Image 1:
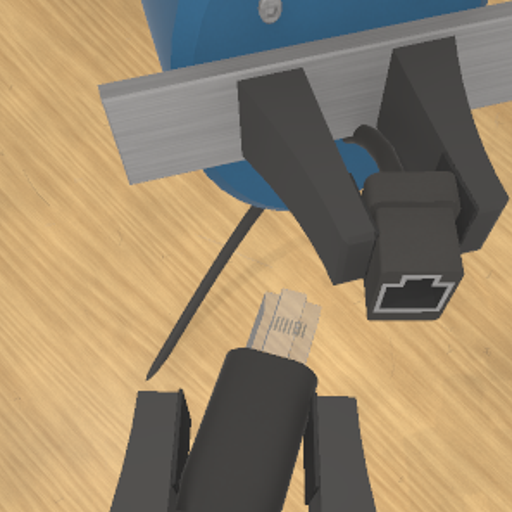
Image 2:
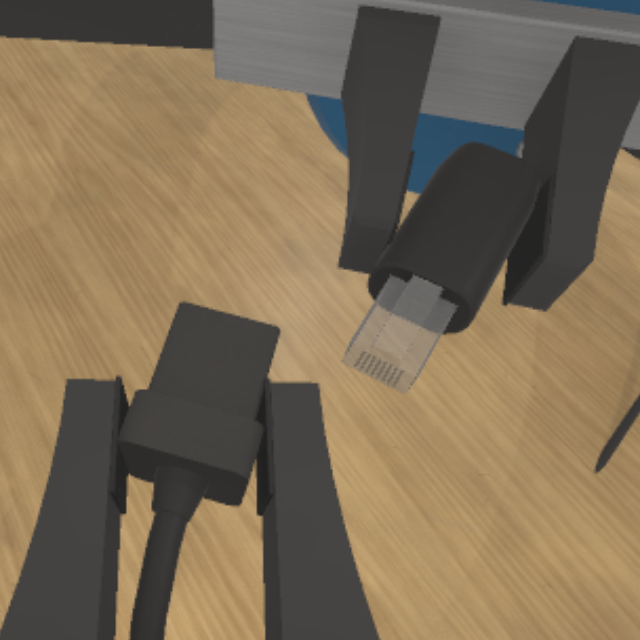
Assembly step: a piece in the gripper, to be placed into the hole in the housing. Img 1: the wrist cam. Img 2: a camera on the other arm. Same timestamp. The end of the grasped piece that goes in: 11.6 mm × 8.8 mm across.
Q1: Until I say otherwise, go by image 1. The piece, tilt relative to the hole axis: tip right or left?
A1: Right

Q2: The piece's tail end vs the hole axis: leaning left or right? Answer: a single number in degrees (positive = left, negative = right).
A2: +15

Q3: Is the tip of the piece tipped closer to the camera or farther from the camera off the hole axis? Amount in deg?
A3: Farther, 4 degrees

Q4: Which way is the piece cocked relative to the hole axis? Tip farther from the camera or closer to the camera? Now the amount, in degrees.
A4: Farther, 4 degrees

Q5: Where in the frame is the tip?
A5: (292, 308)

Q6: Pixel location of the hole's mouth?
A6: (412, 298)

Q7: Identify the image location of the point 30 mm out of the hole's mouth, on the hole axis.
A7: (429, 434)

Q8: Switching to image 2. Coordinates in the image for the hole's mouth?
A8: (226, 340)

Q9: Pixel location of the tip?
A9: (378, 369)

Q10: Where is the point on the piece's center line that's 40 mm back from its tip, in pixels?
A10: (476, 201)

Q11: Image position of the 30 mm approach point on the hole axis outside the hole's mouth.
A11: (271, 200)

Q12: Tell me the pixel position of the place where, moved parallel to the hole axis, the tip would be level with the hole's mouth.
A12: (375, 381)

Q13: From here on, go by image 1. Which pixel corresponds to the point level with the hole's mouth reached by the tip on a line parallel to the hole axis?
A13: (292, 299)
